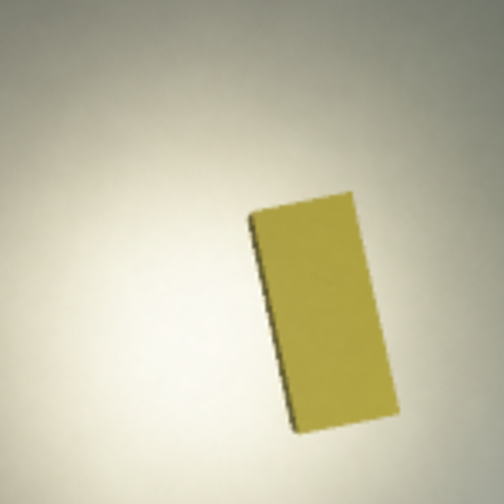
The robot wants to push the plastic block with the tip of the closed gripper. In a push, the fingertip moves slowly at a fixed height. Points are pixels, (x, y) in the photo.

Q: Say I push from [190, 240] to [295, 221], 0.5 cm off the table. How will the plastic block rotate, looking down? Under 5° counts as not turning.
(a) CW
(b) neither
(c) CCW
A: a
